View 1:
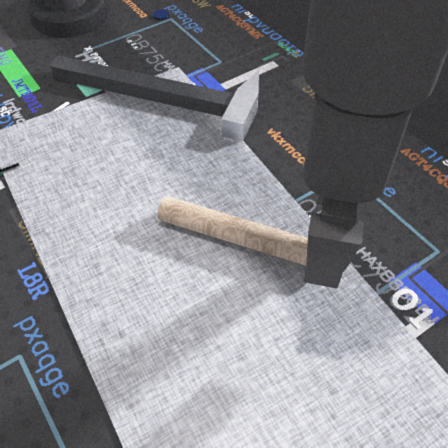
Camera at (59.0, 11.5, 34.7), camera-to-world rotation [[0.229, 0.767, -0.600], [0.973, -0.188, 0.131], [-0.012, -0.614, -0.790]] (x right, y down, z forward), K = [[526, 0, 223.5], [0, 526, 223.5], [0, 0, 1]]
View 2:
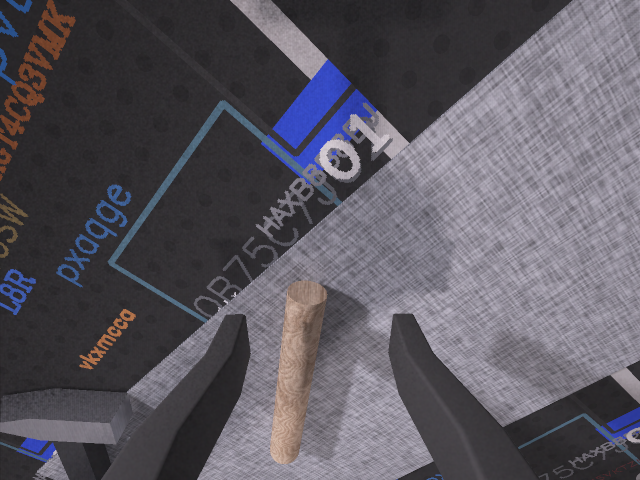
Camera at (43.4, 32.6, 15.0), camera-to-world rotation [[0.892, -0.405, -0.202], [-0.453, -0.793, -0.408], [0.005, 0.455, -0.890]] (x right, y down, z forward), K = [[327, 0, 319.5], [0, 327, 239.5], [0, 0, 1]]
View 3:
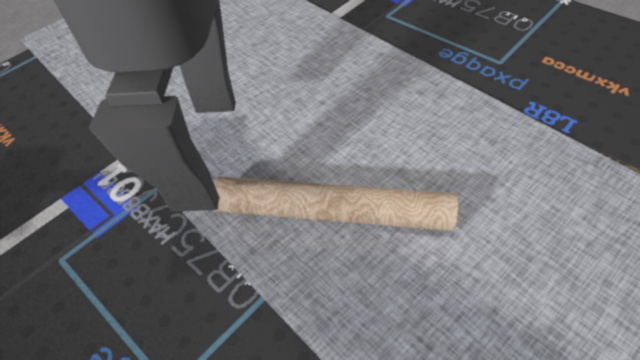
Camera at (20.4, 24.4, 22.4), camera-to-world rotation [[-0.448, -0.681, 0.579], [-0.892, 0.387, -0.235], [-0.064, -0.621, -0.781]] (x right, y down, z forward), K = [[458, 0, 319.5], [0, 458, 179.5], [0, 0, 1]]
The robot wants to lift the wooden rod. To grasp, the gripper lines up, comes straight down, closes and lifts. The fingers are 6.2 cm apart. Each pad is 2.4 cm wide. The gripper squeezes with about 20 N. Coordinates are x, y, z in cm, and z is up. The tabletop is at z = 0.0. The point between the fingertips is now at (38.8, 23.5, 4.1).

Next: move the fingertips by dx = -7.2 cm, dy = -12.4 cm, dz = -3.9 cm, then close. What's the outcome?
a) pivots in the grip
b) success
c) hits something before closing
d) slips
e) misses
b

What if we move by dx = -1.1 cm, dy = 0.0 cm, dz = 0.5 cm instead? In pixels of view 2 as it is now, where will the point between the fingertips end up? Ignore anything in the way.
(296, 352)

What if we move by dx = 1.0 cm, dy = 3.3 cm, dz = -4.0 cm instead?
(306, 225)

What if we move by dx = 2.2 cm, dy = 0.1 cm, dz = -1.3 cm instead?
(360, 296)
